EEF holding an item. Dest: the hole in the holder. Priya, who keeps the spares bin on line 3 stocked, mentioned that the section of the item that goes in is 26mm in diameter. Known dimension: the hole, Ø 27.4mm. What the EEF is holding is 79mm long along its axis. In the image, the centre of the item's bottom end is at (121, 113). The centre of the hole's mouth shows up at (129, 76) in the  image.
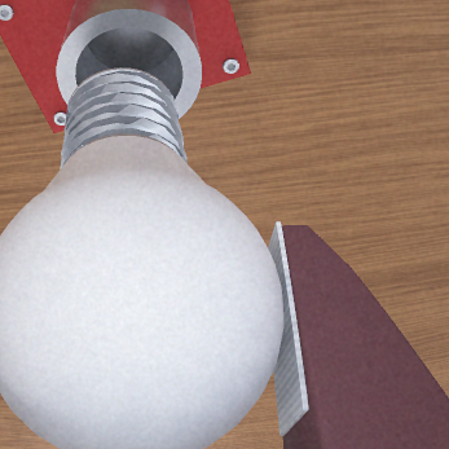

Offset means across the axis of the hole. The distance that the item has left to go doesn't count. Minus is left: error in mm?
-1.3 mm

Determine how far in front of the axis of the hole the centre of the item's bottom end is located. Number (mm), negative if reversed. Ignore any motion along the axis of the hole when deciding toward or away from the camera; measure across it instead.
-0.8

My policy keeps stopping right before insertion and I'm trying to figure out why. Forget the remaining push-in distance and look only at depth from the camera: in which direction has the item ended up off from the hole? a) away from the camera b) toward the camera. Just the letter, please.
a

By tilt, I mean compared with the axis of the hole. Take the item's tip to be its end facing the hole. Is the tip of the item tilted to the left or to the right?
The tip is tilted to the left.

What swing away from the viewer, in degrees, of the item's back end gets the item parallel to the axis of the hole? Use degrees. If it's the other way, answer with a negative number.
-1

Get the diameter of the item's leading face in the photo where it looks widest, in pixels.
102 px

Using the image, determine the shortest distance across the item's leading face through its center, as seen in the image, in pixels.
84 px

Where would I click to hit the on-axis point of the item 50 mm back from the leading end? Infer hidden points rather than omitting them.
(129, 288)

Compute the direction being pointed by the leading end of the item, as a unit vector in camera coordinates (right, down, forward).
[-0.06, -0.63, 0.78]

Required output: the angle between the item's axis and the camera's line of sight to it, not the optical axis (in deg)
35°

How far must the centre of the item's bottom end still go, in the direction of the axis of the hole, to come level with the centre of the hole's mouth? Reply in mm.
15.9 mm

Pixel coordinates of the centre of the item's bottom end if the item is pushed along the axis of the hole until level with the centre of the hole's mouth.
(123, 78)
